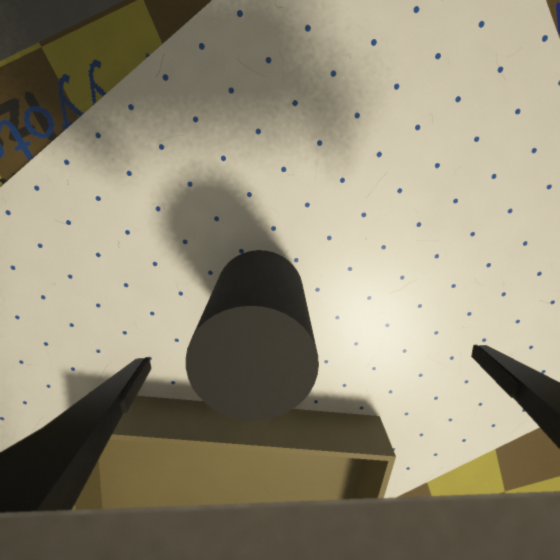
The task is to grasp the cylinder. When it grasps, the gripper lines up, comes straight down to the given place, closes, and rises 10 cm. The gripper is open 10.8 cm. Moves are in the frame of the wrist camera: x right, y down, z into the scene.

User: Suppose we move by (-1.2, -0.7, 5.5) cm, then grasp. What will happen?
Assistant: It's held firmly, and lifts cleanly.

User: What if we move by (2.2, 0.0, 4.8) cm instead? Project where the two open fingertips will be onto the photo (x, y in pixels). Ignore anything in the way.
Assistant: (235, 338) and (463, 330)

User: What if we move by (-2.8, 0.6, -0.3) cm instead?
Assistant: (62, 381) and (392, 369)

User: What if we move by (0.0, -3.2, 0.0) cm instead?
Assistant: (151, 268) and (471, 256)

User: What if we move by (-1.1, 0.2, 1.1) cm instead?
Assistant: (131, 360) and (423, 349)

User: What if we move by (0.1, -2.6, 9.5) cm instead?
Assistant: (209, 283) and (387, 276)

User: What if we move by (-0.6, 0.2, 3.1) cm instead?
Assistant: (163, 350) and (417, 340)

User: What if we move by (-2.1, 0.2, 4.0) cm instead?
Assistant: (137, 345) and (376, 336)
